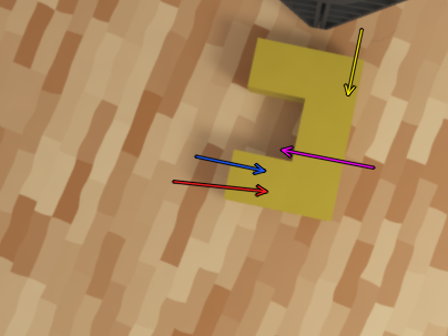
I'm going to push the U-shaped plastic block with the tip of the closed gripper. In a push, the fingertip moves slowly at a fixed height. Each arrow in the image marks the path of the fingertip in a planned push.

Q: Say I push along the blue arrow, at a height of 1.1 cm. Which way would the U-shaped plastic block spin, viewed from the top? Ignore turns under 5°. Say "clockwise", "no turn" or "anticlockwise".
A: anticlockwise
